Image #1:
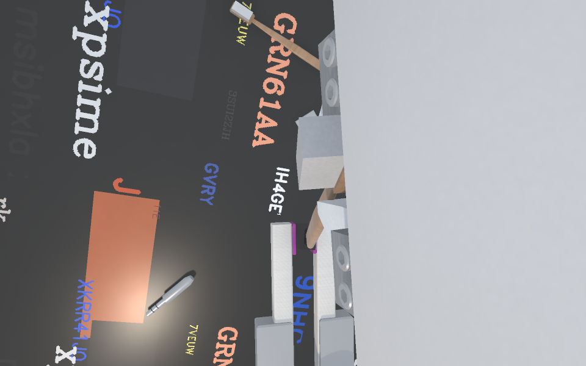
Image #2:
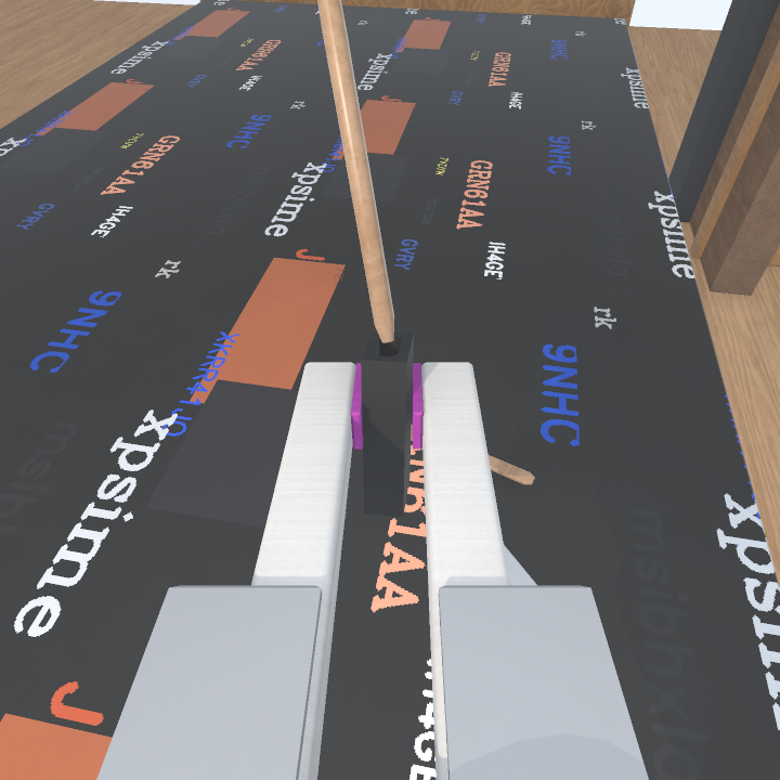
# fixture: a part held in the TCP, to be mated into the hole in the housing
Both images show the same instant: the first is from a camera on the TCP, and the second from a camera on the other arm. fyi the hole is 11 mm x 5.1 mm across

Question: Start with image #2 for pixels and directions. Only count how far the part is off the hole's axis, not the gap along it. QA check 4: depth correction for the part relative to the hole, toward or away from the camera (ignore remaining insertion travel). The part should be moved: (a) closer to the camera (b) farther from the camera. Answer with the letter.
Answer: b

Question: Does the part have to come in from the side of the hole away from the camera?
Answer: No

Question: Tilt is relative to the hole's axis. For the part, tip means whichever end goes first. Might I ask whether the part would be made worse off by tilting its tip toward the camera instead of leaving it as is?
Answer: Yes

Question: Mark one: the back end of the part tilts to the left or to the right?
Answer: left

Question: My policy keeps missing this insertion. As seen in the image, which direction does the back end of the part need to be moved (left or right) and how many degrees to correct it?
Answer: Right, 10 degrees

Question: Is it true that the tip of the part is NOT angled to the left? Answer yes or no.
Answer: yes
